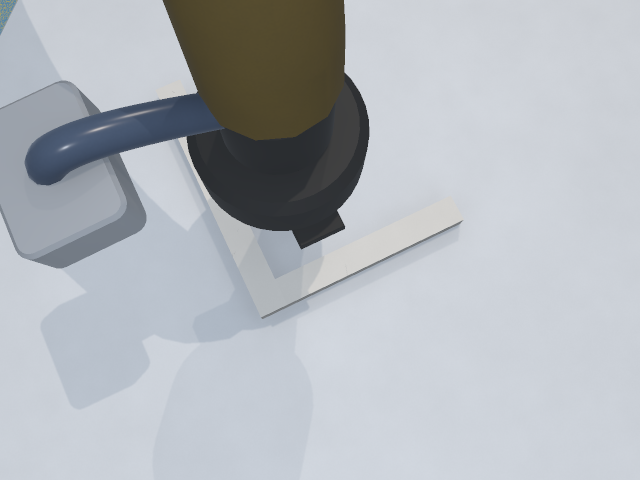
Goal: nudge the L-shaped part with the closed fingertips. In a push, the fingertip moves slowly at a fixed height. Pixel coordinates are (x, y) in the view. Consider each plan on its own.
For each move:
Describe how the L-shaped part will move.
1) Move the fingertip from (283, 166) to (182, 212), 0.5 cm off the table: It slides, and turns counterclockwise by about 15° (seen from above).
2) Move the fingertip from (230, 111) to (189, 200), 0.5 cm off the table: It slides, and turns counterclockwise by about 25° (seen from above).
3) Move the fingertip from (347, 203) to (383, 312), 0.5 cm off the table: It slides, and turns clockwise by about 15° (seen from above).
